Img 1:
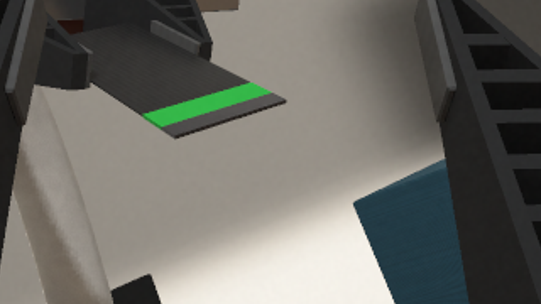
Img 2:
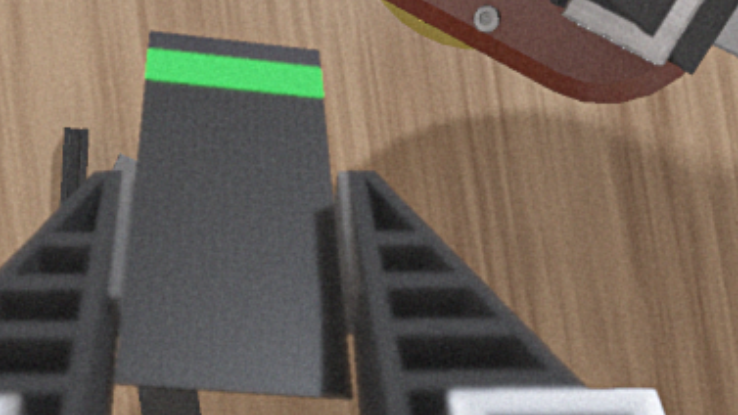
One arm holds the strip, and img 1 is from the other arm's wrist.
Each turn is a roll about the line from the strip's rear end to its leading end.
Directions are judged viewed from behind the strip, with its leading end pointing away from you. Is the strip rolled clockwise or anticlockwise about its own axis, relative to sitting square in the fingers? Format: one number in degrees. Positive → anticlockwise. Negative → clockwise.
-8.0
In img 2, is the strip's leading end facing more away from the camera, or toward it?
away
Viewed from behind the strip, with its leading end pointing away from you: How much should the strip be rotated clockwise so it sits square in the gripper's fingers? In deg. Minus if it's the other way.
-8.0
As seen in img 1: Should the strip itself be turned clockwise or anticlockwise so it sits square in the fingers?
clockwise
